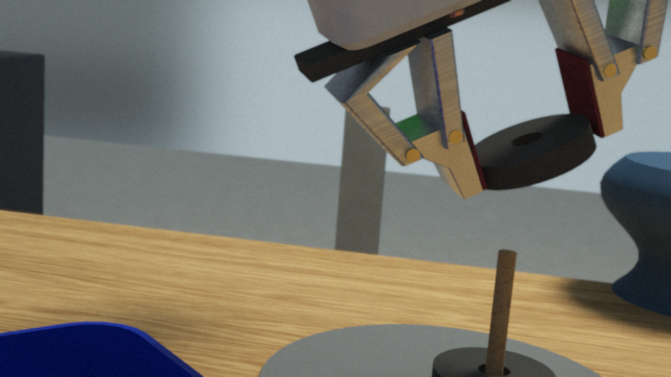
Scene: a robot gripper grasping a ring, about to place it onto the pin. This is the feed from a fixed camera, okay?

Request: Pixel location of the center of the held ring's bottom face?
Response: (533, 162)
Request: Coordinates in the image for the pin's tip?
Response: (507, 251)
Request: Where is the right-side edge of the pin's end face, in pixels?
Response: (516, 253)
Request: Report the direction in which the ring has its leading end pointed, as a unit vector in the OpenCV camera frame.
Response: [0.35, 0.89, 0.28]
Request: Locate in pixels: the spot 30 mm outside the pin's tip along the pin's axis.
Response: (517, 166)
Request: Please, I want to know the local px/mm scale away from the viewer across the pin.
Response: 0.7
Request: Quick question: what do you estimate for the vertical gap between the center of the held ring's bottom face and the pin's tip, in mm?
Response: 30.7
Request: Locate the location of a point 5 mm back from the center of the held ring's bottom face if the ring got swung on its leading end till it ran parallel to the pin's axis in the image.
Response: (535, 148)
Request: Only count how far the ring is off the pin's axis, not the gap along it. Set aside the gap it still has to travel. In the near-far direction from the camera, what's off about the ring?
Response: It's too far from the camera.
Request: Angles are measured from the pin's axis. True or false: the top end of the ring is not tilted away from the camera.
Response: True
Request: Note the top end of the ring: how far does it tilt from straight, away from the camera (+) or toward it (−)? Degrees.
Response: -12°
